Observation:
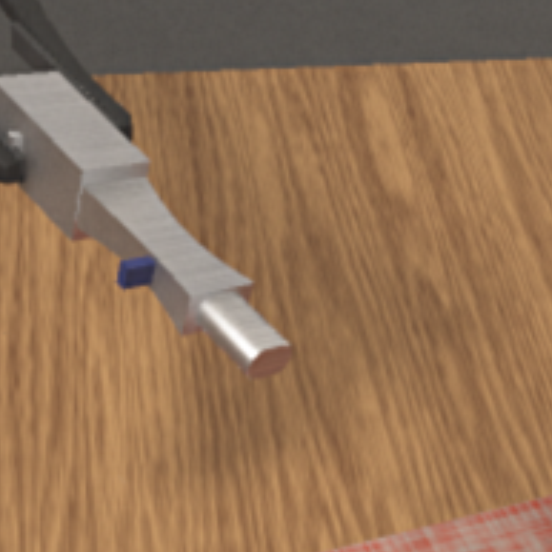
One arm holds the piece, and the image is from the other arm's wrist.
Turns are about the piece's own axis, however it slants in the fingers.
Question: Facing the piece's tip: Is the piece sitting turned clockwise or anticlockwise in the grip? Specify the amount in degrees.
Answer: 12° clockwise
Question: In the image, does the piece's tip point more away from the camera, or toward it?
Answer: toward
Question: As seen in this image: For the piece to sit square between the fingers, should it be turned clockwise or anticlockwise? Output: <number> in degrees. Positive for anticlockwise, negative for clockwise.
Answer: 12
